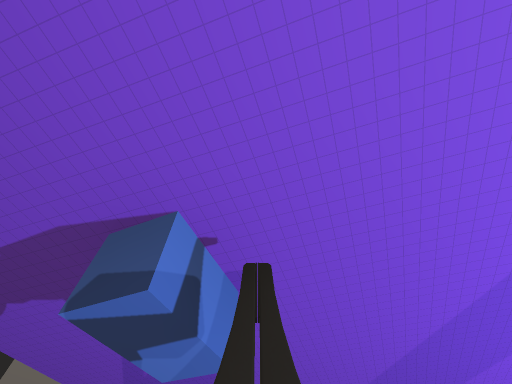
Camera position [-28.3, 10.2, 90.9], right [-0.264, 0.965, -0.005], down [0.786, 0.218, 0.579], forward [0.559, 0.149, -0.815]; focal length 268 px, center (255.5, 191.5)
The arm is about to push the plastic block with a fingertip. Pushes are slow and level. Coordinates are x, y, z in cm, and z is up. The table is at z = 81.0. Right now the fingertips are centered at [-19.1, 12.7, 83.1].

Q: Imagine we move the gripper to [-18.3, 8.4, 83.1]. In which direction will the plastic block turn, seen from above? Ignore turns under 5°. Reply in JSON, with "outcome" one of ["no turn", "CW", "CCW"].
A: {"outcome": "CCW"}
